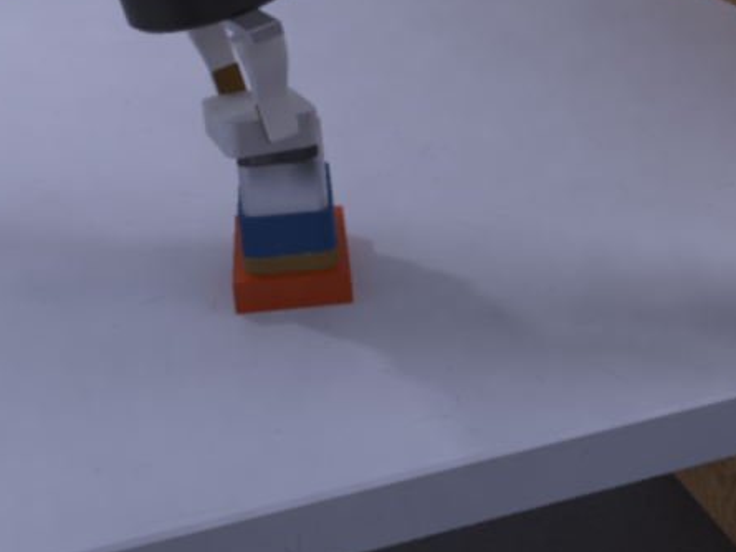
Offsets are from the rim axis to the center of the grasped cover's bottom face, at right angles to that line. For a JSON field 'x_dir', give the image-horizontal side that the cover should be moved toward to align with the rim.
right
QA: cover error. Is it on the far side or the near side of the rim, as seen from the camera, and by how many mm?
Near side, 4.4 mm
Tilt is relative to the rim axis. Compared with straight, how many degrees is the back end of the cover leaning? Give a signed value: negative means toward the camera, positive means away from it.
+7°
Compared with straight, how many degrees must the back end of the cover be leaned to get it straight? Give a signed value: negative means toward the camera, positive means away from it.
-7°
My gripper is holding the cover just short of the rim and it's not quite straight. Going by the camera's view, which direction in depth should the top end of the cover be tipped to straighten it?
Toward the camera
